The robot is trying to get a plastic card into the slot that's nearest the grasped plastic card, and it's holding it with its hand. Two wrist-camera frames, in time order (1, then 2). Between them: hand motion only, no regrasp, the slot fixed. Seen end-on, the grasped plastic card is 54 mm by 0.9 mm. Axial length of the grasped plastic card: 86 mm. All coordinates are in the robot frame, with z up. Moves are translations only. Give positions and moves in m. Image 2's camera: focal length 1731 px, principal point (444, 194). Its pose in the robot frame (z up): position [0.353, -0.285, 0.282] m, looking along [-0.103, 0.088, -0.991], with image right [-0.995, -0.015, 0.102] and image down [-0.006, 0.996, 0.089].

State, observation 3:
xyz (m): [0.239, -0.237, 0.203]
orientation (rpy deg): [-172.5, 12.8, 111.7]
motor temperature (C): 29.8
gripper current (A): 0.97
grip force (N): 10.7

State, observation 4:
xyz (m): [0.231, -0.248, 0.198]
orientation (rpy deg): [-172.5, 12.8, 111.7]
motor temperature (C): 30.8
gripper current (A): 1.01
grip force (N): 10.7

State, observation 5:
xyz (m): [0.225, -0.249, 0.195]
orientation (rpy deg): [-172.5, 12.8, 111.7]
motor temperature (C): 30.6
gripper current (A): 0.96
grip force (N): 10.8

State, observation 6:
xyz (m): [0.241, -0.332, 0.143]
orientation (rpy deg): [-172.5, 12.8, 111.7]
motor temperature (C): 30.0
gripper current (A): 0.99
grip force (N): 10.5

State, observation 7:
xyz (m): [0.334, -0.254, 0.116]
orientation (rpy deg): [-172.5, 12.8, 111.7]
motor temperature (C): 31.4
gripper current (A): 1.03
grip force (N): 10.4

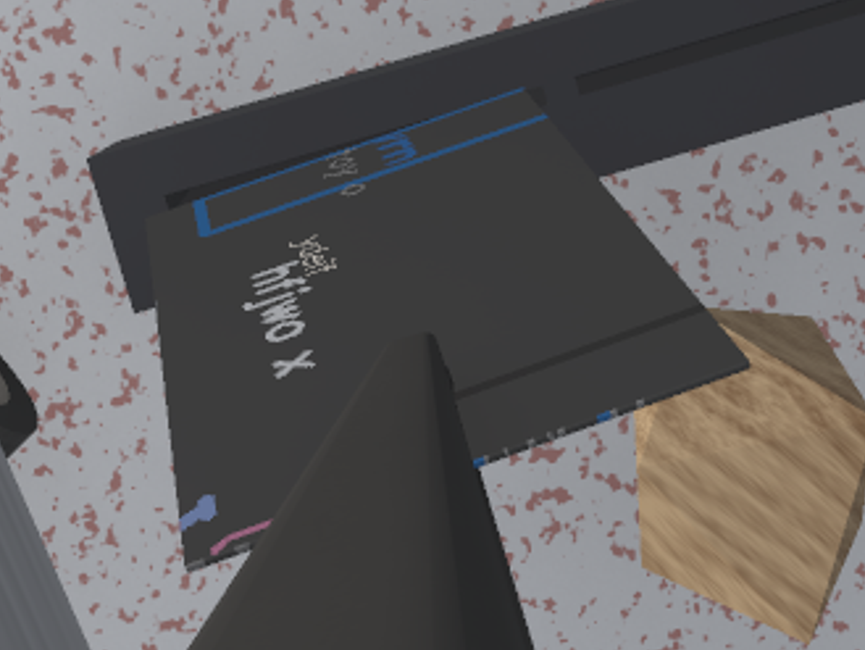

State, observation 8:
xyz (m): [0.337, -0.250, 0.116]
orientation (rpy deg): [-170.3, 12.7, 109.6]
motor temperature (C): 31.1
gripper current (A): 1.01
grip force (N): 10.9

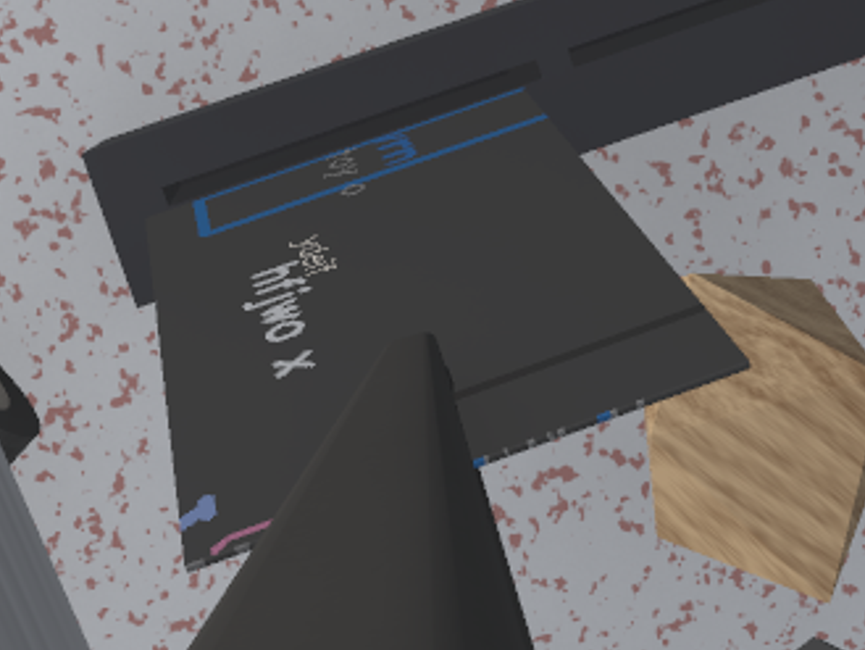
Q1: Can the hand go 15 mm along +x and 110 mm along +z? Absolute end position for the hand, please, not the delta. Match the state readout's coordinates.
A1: [0.352, -0.250, 0.226]

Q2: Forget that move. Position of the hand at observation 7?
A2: [0.334, -0.254, 0.116]

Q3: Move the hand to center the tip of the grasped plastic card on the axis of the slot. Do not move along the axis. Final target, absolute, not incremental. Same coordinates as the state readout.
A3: [0.334, -0.252, 0.116]
